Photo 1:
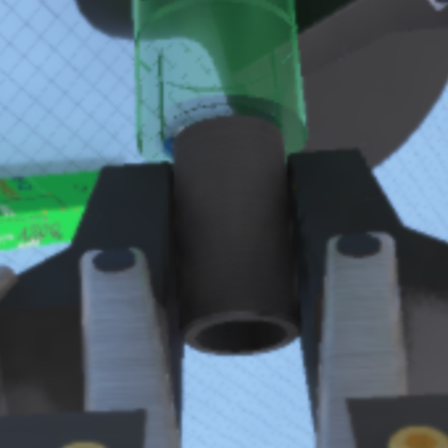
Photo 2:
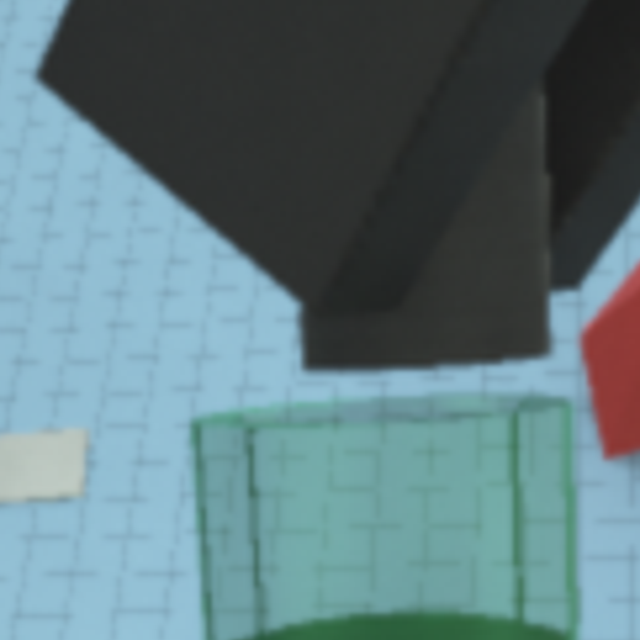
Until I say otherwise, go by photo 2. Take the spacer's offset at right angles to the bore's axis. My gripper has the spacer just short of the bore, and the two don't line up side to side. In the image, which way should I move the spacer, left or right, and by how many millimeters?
Left, 2.9 mm
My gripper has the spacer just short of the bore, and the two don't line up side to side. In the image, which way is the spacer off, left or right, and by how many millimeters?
Right, 2.9 mm
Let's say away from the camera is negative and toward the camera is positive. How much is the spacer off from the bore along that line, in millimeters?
+2.6 mm
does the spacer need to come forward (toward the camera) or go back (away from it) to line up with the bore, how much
back, 2.6 mm
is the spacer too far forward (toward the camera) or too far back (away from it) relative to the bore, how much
too far forward, 2.6 mm
